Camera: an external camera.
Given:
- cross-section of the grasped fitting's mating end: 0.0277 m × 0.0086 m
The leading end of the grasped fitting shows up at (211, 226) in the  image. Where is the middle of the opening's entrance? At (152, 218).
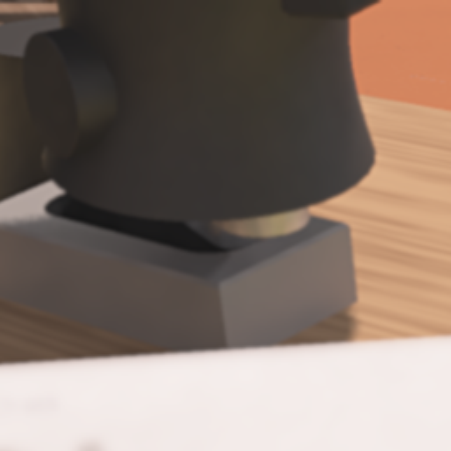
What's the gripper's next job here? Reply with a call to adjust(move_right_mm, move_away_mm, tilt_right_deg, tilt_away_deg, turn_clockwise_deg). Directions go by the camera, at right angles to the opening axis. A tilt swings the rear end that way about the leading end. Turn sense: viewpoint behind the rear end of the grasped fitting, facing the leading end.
adjust(-5.6, 8.1, -5, 3, -15)
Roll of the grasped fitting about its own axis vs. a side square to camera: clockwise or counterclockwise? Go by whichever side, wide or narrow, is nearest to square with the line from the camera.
Counterclockwise
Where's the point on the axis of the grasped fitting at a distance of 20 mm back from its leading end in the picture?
(204, 21)
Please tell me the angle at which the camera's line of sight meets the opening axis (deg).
69.8 degrees
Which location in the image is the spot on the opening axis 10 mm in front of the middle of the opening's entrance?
(137, 120)
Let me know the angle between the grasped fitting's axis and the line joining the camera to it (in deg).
66.4 degrees
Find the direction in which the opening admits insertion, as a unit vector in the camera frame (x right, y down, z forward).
[0.11, 0.88, 0.46]
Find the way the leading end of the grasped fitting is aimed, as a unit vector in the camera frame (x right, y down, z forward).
[0.01, 0.86, 0.51]
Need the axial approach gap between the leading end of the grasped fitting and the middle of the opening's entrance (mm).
1.4 mm
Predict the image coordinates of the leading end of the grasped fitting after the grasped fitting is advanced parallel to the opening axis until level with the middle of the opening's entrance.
(213, 240)
